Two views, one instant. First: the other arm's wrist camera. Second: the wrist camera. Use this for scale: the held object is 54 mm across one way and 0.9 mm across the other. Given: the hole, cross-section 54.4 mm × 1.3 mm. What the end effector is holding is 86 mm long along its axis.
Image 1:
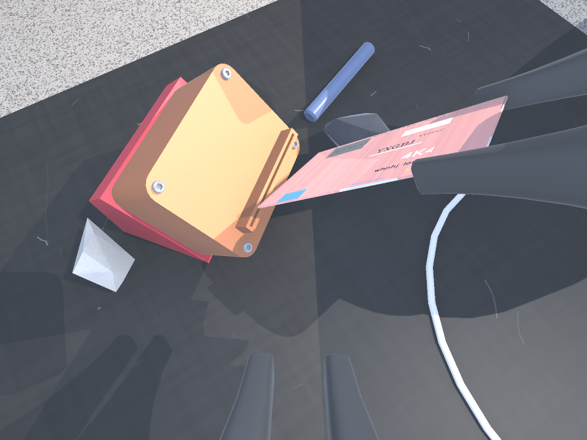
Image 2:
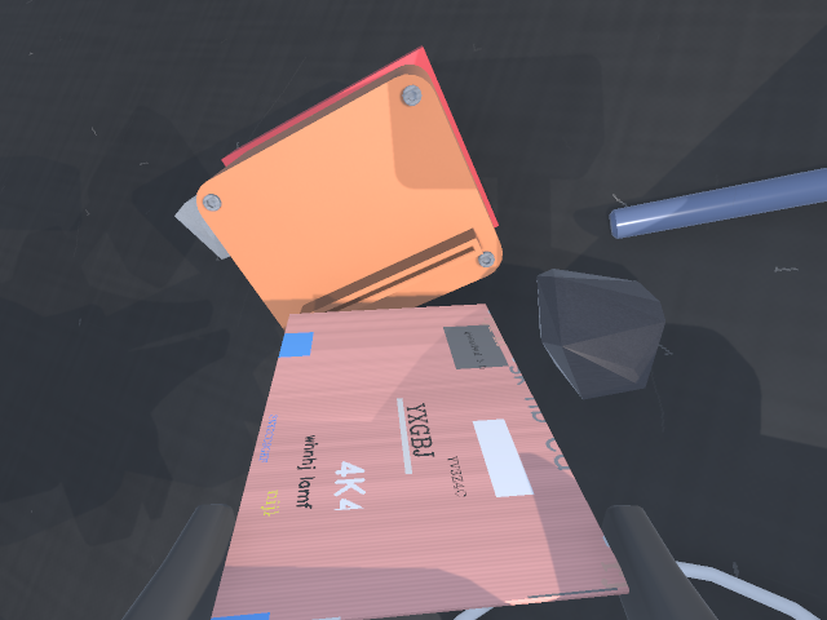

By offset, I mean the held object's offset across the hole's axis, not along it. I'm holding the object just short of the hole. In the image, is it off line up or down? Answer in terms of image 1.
down
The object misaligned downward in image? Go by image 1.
Yes
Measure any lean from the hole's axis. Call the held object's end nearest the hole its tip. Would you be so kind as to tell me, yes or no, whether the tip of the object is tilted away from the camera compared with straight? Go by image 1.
No
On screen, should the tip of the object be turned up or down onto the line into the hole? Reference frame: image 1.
up
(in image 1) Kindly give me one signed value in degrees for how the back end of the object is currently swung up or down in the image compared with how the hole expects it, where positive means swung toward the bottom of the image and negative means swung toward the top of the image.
-4°
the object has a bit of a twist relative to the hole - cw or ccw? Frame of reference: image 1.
cw
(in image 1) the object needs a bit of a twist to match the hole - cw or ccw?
ccw
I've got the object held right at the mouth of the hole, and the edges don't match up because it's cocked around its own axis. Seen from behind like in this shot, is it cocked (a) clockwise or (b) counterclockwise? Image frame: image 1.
a
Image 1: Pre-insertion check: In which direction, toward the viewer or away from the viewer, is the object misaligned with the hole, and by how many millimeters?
Away from the viewer, 2 mm
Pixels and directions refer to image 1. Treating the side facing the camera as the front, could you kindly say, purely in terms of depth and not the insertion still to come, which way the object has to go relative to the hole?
Toward the front
